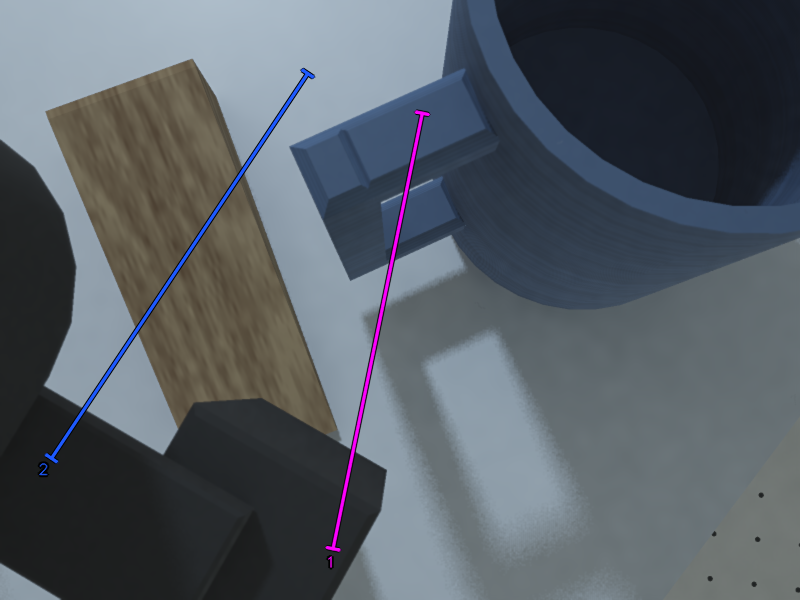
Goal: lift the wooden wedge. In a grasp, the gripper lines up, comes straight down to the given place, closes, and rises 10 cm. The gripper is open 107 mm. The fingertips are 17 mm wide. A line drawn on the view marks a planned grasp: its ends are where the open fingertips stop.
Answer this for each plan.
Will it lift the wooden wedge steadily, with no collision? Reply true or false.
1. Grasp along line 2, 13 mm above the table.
false
